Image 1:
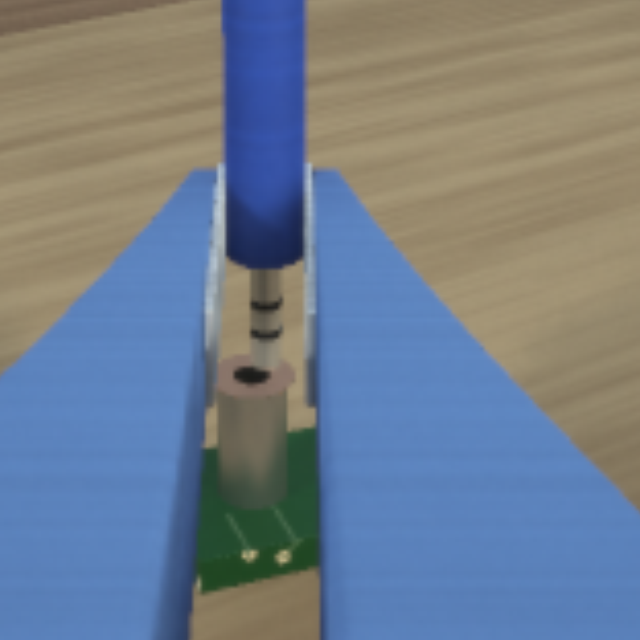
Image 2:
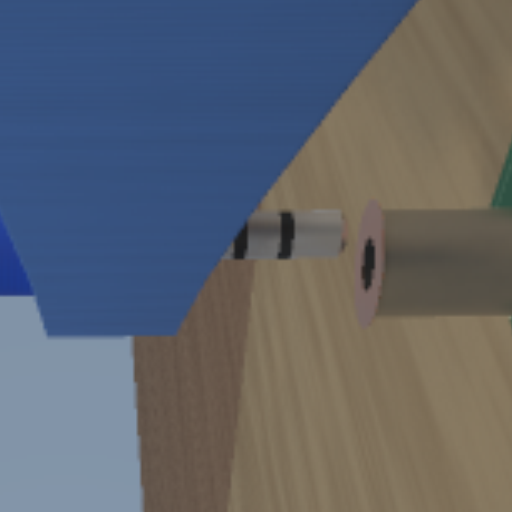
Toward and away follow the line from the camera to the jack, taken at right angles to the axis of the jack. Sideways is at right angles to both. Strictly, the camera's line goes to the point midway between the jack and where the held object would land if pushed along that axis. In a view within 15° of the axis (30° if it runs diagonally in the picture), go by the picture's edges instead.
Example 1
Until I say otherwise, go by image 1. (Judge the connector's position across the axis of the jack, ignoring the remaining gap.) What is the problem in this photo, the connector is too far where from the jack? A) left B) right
B

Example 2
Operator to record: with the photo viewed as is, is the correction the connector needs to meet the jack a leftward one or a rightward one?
Leftward

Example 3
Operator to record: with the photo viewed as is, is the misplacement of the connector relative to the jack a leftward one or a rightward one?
Rightward

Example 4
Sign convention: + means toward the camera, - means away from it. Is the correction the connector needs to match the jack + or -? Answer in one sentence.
The correction is -.

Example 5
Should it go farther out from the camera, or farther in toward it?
Farther out from the camera, 1.8 mm.

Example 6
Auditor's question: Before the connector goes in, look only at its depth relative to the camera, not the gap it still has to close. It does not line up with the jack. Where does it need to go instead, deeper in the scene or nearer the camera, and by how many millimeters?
Deeper in the scene, 1.8 mm
